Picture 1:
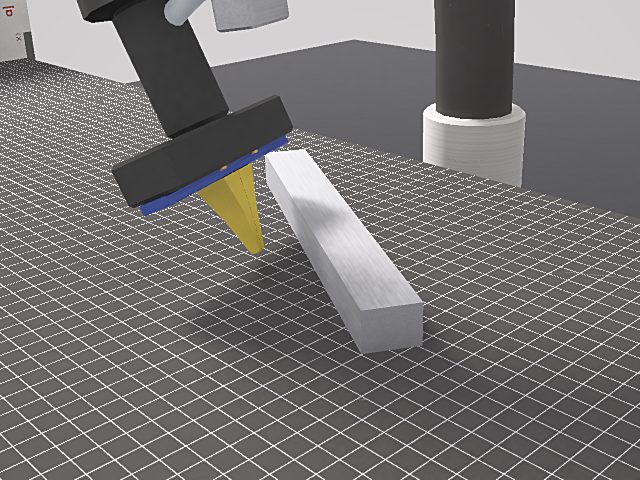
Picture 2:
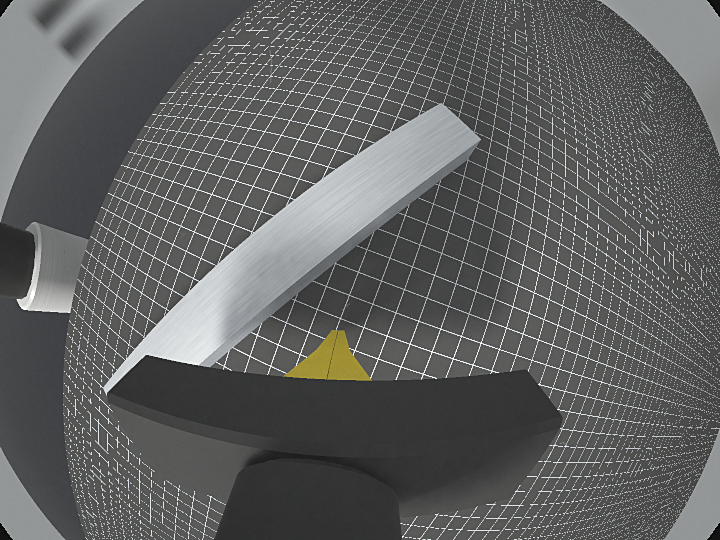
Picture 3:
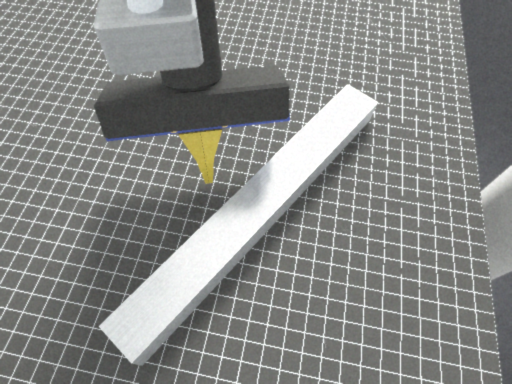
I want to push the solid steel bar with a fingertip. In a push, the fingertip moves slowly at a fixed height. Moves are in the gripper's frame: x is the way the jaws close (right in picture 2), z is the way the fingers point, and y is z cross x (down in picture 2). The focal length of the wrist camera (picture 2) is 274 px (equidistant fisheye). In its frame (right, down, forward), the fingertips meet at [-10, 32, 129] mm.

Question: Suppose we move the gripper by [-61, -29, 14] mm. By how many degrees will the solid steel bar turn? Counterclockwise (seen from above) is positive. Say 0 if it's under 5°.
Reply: -10
